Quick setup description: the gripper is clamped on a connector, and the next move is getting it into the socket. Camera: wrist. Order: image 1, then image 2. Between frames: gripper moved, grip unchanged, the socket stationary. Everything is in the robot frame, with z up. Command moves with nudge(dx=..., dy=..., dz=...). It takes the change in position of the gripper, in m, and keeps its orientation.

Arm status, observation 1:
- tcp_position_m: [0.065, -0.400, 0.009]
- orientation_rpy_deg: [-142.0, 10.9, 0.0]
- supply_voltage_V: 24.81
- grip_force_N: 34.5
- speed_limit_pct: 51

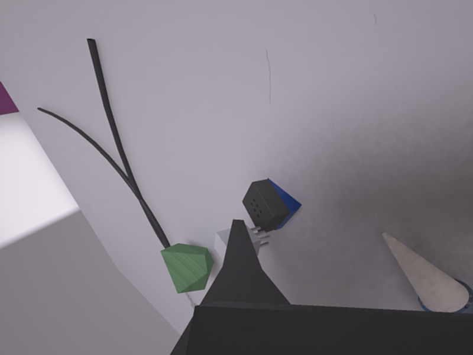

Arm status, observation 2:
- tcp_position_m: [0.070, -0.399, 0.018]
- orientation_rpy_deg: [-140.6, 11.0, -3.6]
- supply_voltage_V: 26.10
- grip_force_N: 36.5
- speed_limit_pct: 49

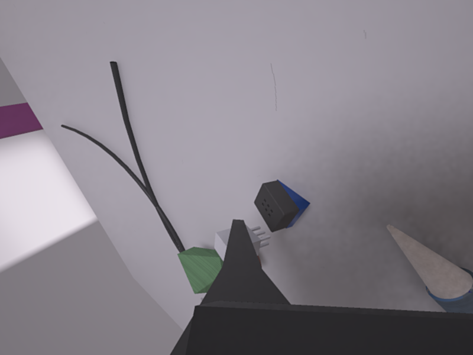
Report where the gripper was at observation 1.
[0.065, -0.400, 0.009]

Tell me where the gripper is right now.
[0.070, -0.399, 0.018]
